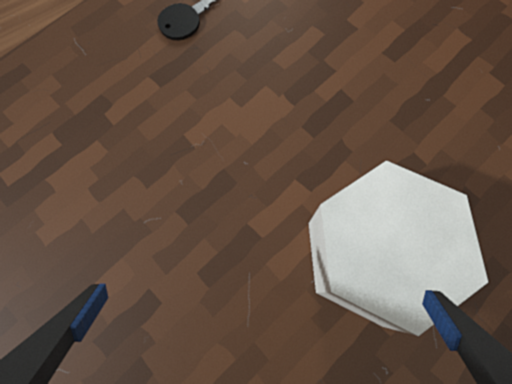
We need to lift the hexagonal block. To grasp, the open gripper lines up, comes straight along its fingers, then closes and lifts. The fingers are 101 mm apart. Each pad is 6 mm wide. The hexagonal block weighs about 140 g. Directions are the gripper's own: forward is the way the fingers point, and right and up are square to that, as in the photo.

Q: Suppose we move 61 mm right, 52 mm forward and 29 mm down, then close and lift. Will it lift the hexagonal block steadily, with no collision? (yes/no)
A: yes

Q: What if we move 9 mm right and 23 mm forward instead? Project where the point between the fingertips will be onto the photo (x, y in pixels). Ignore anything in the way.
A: (288, 253)

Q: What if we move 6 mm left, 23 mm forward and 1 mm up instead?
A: (247, 251)

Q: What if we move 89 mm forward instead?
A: (264, 187)

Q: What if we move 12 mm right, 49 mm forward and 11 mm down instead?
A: (290, 241)

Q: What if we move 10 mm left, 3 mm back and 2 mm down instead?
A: (231, 303)

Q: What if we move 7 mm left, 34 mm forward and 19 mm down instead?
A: (247, 275)
